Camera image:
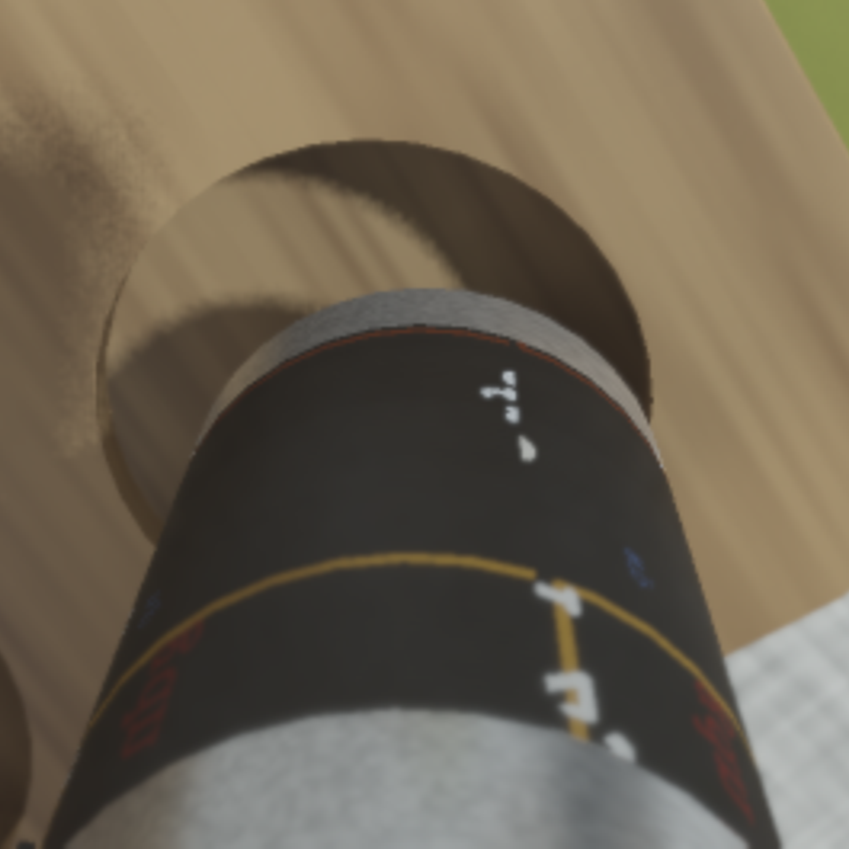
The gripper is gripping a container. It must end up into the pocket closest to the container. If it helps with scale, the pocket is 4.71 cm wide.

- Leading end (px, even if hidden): (427, 496)
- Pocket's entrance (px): (373, 406)
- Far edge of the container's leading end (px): (412, 675)
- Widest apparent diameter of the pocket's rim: 556 px
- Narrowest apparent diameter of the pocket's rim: 505 px
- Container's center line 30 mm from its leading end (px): (417, 793)
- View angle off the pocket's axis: 28°
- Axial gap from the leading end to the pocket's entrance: 6 mm
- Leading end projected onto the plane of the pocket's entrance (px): (428, 454)
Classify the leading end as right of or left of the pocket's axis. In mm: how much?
Right, 5 mm
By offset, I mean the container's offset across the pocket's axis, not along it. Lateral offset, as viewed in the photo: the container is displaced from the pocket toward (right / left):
Right
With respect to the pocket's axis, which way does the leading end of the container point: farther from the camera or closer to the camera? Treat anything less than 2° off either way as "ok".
ok
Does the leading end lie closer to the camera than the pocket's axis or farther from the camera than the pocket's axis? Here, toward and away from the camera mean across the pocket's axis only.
Farther
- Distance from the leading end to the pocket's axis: 6 mm
